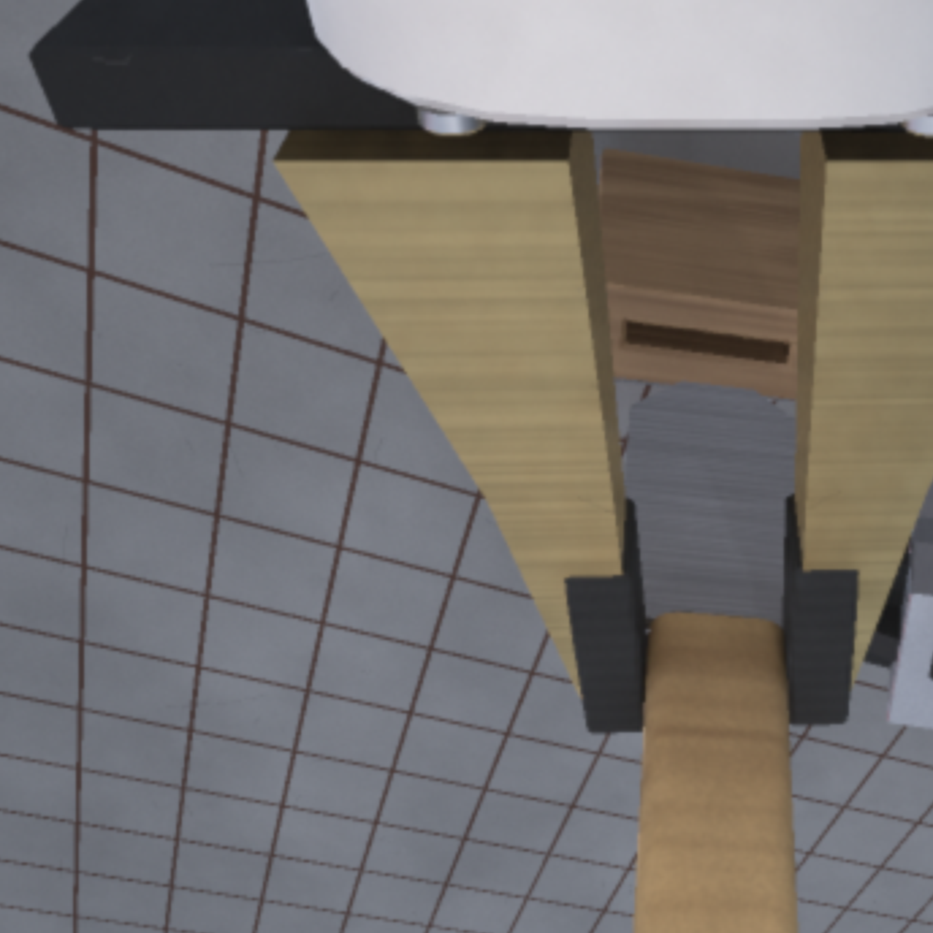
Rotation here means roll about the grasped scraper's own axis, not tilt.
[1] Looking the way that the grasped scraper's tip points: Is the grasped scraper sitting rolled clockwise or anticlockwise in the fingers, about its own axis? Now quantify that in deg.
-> Clockwise, 8°
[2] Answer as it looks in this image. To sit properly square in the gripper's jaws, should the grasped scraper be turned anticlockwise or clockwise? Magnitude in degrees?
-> Anticlockwise, 8°
